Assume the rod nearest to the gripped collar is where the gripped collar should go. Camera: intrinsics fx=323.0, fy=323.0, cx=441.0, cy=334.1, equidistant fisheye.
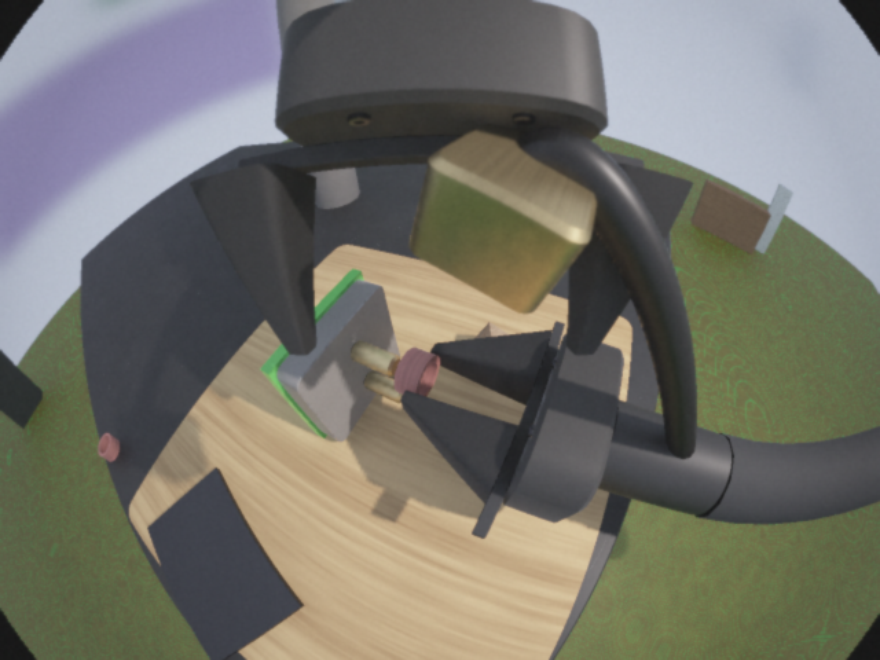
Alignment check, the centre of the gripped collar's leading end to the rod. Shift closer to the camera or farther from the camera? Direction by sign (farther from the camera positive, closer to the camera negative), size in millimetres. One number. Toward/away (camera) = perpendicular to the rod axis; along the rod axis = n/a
-0.7
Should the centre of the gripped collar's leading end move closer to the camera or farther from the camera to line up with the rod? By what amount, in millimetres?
Closer, 0.7 mm
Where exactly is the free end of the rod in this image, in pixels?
[396, 367]
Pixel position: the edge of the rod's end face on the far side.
[399, 368]
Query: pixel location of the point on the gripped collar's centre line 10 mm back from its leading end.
[423, 376]
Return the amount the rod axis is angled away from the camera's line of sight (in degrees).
66°
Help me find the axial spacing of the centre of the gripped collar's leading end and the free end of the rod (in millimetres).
5.6 mm
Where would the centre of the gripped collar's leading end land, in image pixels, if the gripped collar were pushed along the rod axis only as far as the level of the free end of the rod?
[397, 365]
